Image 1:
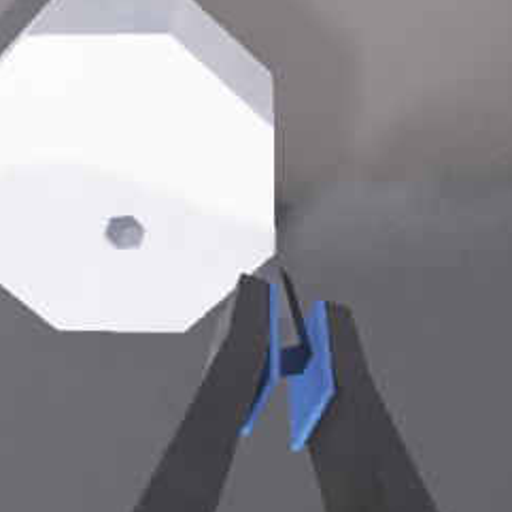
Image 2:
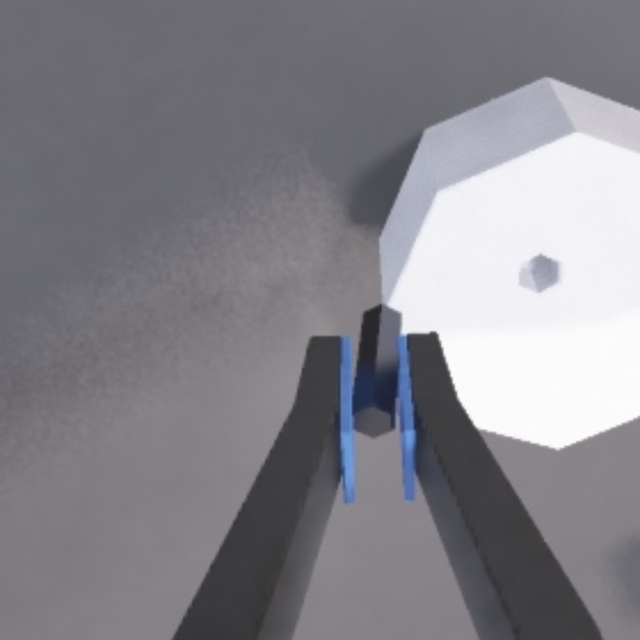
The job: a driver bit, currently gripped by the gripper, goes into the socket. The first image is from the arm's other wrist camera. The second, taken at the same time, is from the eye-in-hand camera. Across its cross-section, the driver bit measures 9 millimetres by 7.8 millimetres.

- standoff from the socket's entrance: 6.6 mm
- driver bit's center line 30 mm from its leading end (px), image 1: (289, 357)
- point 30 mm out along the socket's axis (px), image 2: (565, 354)
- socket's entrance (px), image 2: (539, 275)
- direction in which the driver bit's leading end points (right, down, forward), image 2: [0.09, -0.41, 0.91]
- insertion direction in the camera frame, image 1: [0.01, -0.33, 0.94]
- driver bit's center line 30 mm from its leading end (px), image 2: (373, 417)
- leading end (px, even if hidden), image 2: (382, 319)

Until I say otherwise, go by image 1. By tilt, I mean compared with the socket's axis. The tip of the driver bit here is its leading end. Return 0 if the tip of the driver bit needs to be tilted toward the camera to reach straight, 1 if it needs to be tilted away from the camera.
0
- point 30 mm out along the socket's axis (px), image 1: (106, 308)
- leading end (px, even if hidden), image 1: (270, 281)

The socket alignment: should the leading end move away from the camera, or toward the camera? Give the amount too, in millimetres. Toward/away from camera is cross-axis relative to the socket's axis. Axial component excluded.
toward, 3.9 mm

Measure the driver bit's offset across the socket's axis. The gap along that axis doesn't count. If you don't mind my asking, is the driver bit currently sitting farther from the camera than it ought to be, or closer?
farther

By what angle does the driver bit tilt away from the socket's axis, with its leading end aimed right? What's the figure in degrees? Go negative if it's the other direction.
-6
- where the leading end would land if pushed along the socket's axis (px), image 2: (382, 303)
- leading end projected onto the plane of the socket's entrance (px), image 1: (270, 266)
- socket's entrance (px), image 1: (125, 234)

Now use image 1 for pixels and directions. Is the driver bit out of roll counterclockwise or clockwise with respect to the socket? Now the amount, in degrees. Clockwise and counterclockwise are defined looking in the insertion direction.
0°
